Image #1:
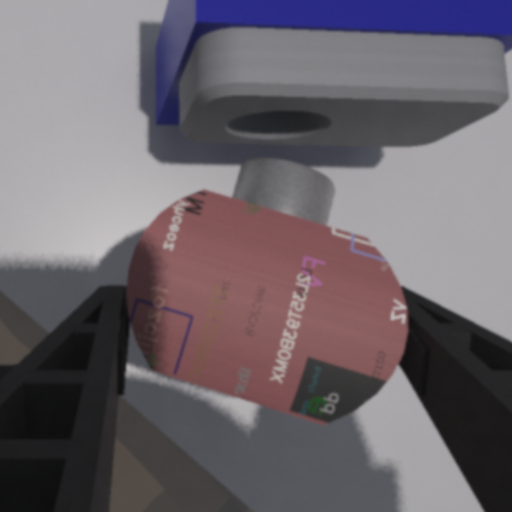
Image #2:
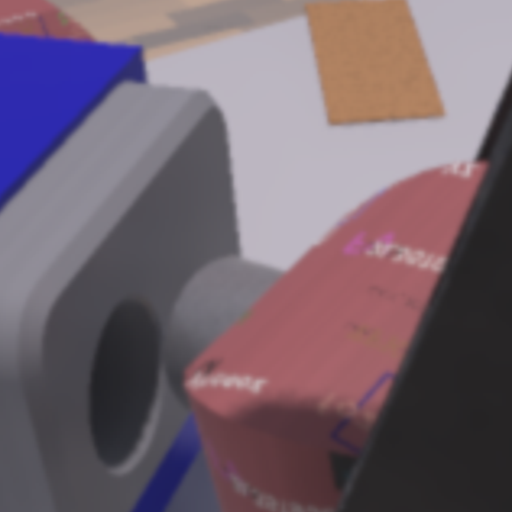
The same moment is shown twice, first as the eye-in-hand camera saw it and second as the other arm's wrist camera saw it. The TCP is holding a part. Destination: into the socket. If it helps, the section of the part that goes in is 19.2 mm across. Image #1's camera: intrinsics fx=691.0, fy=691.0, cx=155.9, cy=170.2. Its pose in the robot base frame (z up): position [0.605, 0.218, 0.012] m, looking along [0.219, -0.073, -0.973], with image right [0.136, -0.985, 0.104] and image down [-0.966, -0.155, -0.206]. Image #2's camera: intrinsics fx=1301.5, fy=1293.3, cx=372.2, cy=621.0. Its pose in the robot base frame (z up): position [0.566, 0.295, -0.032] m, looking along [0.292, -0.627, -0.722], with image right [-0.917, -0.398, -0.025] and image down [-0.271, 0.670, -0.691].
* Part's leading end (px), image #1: [288, 175]
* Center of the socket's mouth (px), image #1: [277, 125]
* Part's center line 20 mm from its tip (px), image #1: [262, 271]
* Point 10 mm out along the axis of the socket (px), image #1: [279, 170]
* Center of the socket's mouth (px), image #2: [129, 385]
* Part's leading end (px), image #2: [214, 335]
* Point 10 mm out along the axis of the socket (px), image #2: [202, 396]
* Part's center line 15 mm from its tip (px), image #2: [317, 369]
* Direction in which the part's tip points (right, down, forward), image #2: [-0.84, -0.36, 0.41]
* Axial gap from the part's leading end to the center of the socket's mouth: 13.3 mm
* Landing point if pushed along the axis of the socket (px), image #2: [111, 321]
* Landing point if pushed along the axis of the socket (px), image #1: [285, 111]
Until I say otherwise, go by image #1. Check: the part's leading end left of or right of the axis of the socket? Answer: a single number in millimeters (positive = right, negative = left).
1.7
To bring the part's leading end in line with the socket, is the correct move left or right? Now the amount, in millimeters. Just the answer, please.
1.7 mm left
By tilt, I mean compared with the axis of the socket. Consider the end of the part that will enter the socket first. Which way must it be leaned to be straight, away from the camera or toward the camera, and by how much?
Toward the camera, 7°
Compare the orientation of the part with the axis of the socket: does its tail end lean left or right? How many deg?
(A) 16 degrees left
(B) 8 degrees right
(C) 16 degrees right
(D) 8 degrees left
A
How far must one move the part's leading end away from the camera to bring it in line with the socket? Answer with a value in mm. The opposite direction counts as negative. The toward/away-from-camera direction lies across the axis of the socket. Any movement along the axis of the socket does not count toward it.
10.4
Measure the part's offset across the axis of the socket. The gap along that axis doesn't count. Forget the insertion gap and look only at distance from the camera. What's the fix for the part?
Move it away from the camera.
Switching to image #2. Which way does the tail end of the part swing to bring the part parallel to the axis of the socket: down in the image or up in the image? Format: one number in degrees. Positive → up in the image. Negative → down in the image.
9
